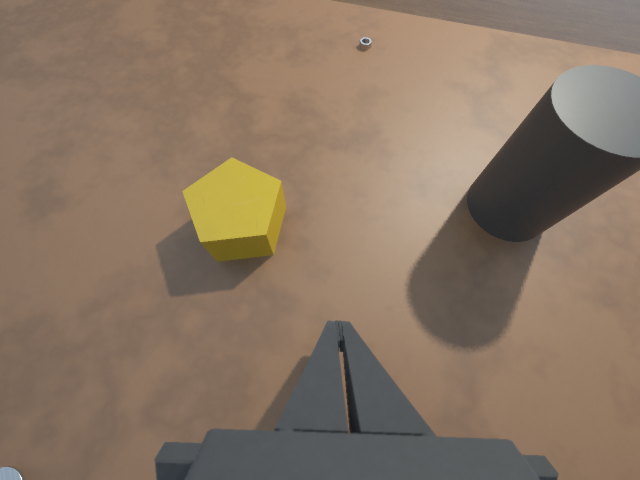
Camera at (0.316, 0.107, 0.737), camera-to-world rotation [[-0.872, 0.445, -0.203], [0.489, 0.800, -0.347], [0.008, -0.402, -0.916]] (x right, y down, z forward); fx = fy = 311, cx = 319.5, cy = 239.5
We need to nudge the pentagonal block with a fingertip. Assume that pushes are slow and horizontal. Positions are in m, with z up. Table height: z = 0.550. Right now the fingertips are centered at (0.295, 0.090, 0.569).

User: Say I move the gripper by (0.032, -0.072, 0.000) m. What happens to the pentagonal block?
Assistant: It slides, and turns clockwise by about 15° (seen from above).

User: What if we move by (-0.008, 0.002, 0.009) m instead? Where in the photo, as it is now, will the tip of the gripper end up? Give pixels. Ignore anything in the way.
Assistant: (354, 318)

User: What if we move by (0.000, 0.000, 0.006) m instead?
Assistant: (338, 323)

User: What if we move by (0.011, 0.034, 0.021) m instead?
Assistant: (359, 403)

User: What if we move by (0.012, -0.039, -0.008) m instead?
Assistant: (285, 277)

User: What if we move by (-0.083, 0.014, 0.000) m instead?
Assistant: (477, 274)
